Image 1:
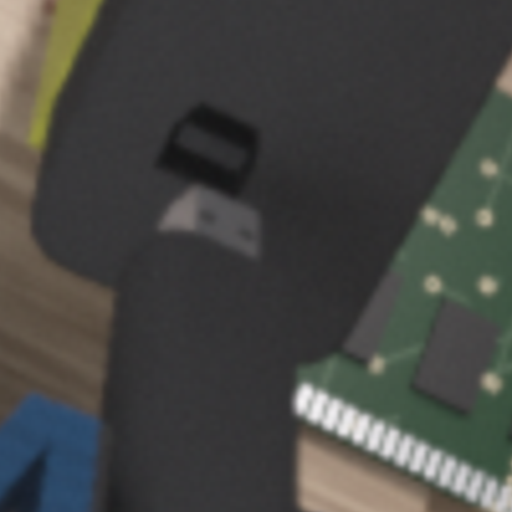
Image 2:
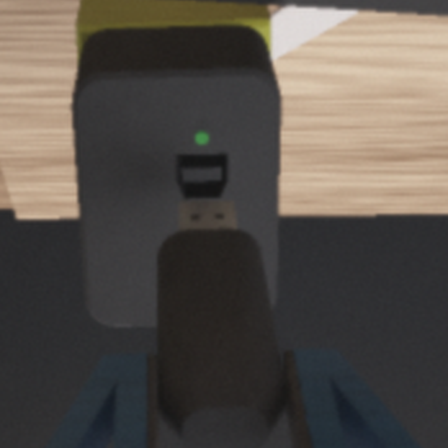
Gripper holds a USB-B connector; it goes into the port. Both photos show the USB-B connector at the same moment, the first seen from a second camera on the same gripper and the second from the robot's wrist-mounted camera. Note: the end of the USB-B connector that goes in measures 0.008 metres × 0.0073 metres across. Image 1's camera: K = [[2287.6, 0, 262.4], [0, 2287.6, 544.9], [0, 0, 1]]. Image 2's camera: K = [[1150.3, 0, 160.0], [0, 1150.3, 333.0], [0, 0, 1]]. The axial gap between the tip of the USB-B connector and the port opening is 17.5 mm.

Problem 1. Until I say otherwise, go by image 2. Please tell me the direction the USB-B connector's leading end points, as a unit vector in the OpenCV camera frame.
[0.00, -0.51, 0.86]

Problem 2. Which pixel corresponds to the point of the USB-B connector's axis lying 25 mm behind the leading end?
[213, 306]

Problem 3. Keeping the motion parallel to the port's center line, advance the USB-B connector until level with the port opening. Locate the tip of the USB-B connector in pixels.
[201, 176]

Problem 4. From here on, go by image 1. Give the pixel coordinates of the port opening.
[211, 150]

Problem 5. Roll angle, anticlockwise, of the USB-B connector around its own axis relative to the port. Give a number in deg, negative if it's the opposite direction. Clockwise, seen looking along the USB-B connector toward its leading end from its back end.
0

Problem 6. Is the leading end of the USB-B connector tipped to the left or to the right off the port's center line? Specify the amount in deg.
0°

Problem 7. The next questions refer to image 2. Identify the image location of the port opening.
[202, 176]

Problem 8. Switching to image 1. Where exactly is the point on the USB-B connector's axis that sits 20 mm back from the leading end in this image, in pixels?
[203, 342]

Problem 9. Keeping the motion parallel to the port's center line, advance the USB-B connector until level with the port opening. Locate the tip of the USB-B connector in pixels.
[212, 151]

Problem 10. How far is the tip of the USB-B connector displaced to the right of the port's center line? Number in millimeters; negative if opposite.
0.0

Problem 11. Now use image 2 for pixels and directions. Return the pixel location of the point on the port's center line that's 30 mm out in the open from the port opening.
[209, 262]

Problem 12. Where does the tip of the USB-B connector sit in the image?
[205, 223]

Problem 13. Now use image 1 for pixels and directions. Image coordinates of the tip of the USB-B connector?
[208, 232]

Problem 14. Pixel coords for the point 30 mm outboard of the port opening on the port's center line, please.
[205, 298]

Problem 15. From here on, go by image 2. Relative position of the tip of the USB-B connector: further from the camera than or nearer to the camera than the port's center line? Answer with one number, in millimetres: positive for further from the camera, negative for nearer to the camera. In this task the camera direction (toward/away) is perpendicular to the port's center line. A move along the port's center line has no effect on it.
0.0
